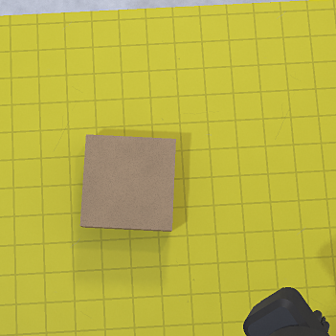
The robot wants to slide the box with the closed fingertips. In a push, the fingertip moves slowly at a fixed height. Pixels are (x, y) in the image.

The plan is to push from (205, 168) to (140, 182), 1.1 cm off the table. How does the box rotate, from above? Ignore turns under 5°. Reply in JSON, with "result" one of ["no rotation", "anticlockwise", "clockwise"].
{"result": "no rotation"}
